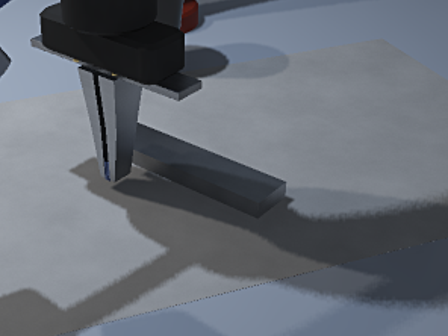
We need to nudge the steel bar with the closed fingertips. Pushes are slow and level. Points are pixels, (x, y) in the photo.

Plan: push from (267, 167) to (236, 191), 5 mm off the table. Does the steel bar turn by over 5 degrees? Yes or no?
Yes
